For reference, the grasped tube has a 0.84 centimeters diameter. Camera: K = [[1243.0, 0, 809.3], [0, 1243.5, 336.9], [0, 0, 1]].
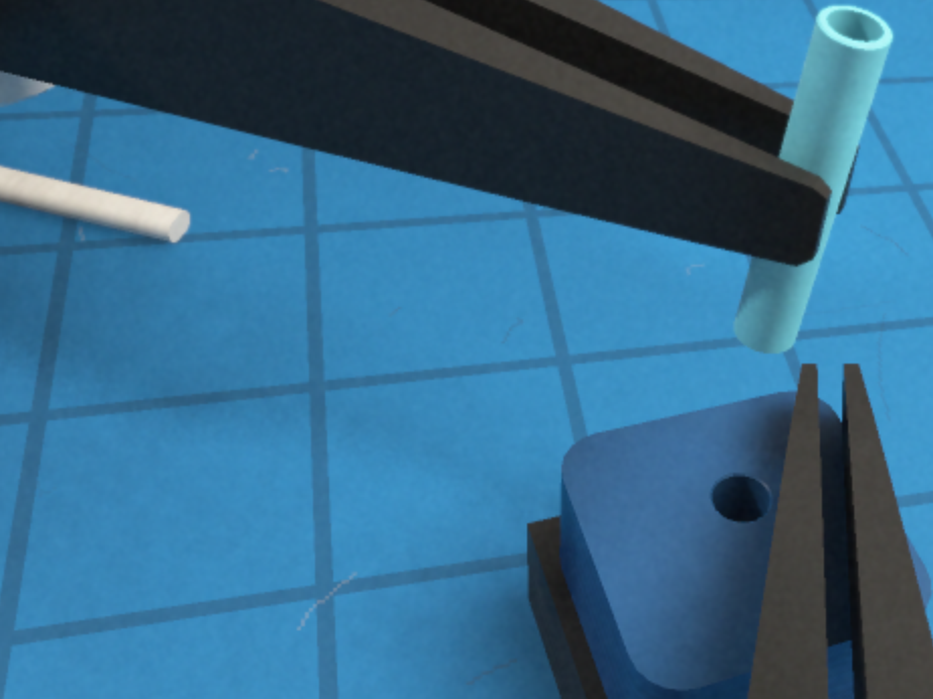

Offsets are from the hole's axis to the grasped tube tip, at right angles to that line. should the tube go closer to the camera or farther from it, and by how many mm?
farther from the camera, 3 mm
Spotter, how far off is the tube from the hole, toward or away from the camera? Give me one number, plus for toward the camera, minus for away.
+3 mm
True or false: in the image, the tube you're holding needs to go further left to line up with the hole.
False
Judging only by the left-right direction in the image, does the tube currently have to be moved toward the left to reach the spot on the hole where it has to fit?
No
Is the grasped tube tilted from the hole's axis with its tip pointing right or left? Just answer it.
Left
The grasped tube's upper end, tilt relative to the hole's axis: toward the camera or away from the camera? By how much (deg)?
Away, 1.3 degrees
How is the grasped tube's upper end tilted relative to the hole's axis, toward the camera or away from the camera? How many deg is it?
Away, 1.3 degrees
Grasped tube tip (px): (764, 331)
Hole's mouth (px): (741, 497)
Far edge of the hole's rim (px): (745, 474)
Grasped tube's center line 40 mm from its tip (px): (840, 75)
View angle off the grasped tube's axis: 47.8 degrees
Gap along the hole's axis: 39 mm
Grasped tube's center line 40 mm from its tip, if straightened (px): (809, 72)
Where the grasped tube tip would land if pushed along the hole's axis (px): (733, 511)
